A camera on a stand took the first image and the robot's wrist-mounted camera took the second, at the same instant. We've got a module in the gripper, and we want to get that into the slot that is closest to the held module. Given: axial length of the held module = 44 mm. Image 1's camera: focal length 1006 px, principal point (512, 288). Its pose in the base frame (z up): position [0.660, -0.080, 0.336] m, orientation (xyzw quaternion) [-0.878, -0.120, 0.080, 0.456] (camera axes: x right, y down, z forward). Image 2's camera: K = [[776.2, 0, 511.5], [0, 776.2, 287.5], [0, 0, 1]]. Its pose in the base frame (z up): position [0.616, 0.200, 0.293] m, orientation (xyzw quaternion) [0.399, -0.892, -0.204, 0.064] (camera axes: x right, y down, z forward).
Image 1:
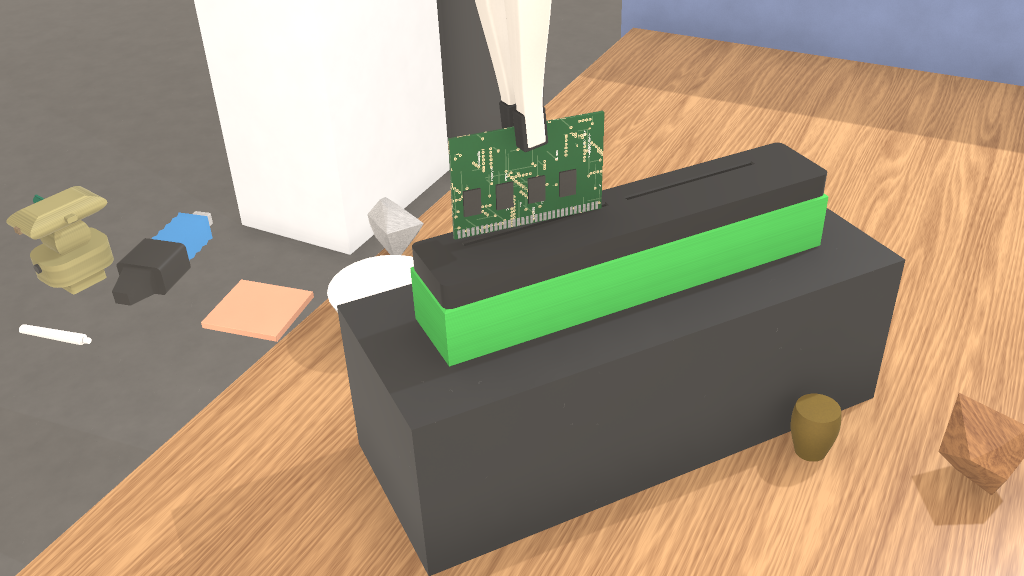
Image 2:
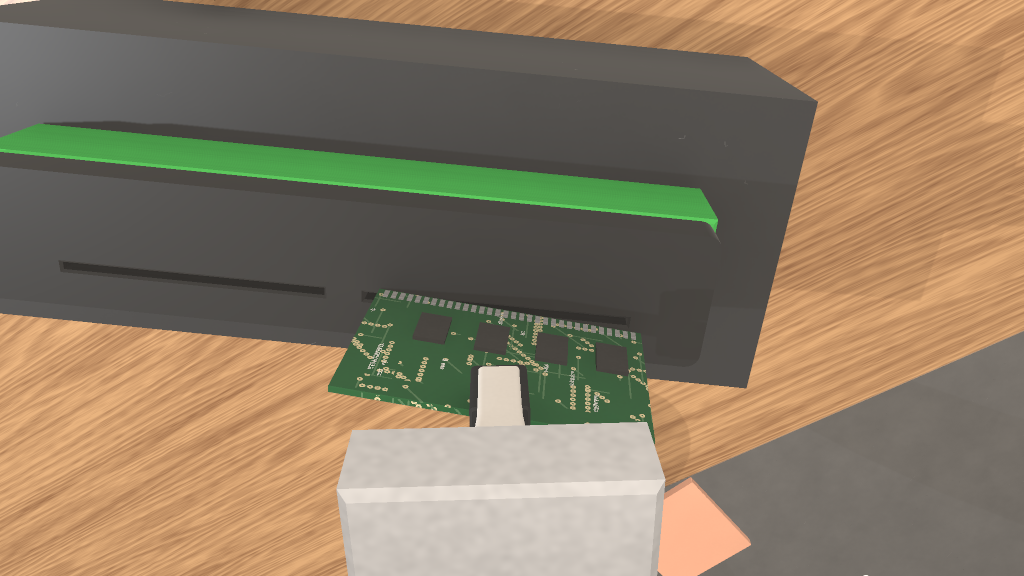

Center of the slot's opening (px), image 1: (537, 223)
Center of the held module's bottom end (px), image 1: (529, 223)
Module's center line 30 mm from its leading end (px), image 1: (528, 157)
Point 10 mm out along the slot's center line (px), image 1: (536, 202)
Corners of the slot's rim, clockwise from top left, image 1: (465, 242), (603, 203), (605, 205), (467, 244)
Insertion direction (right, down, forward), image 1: [0.03, 0.82, 0.57]
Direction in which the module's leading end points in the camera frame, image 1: [0.02, 0.84, 0.53]
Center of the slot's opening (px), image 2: (495, 309)
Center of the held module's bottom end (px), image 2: (509, 313)
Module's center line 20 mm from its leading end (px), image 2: (502, 354)
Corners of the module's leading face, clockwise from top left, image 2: (384, 289), (635, 332), (634, 337), (384, 294)
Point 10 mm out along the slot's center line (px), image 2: (492, 327)
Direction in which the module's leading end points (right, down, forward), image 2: [0.08, -0.44, 0.89]
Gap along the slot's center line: 1.1 mm
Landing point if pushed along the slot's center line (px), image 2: (509, 311)
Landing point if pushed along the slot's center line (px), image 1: (529, 225)

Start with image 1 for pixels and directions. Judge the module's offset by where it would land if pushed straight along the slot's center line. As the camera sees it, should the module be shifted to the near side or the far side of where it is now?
the far side

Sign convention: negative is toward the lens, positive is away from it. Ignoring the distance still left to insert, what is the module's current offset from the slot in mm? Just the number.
-1.5

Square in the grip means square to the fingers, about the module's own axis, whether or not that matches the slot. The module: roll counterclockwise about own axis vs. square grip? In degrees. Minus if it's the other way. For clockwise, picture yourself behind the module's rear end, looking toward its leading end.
-9

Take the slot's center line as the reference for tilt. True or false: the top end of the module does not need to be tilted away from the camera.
True

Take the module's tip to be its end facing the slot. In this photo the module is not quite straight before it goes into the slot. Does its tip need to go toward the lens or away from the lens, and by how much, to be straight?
Away from the lens, 3°

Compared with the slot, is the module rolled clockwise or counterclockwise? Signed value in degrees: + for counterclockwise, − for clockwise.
-4

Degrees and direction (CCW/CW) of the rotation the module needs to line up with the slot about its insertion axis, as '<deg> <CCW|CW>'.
4 CCW

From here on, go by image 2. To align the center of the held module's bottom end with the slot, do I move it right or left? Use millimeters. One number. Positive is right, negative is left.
-3.6
